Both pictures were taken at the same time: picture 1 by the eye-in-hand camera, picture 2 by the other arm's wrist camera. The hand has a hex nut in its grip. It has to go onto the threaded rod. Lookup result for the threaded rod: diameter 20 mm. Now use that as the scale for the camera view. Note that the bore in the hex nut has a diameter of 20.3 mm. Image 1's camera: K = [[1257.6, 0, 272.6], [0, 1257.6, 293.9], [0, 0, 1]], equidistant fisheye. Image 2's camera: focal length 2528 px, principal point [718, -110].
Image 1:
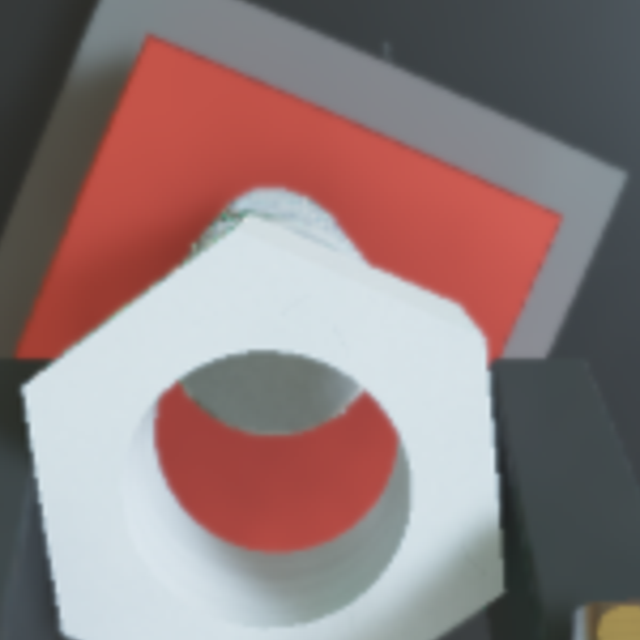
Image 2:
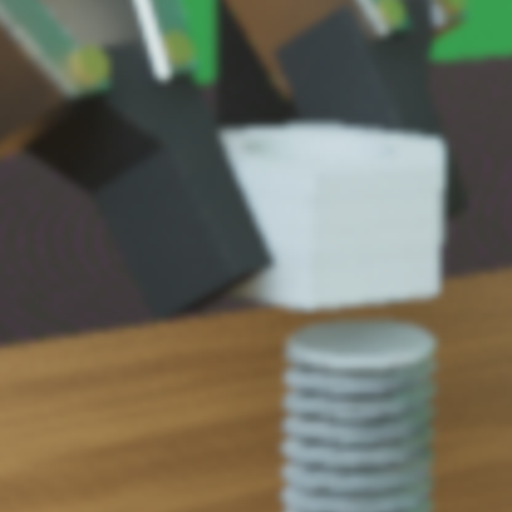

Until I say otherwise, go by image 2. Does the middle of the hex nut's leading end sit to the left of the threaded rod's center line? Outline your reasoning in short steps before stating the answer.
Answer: Leading end at [314, 277], threaded rod at [361, 338]
Gap along the axis ≈ 7.0 mm
Pushed straight on, it lands at [313, 329]
Its miss has a component of 47.8 px left
Scale that way ≈ 7.66 px/mm
Offset = 47.8 / 7.66 = 6.2 mm
So: Yes

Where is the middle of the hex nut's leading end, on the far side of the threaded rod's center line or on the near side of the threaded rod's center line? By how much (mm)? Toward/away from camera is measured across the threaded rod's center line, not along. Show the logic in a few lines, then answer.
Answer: Leading end at [314, 277], threaded rod at [361, 338]
Gap along the axis ≈ 7.0 mm
Pushed straight on, it lands at [313, 329]
Its miss has a component of 9.8 px to the far side
Scale that way ≈ 2.1 px/mm
Offset = 9.8 / 2.1 = 4.7 mm
So: 4.7 mm to the far side

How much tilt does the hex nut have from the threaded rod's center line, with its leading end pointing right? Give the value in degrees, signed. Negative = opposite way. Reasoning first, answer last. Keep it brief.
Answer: Leading end at [314, 277]
10 mm back along its center line: [318, 201]
If it were straight, that would be at [316, 202]
The difference has a component of 1.8 px right
At about 7.66 px/mm, that's 1.8 / 7.66 = 0.2 mm
Its tail end leans asin(0.2 / 10) = 1° that way, so its leading end points left
So: -1
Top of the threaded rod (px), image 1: [273, 330]
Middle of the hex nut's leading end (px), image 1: [275, 436]
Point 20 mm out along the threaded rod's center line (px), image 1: [273, 373]
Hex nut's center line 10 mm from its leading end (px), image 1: [270, 467]
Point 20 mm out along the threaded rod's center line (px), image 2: [364, 187]
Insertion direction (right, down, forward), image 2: [-0.03, 0.99, 0.10]
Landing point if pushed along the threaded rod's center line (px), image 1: [275, 417]
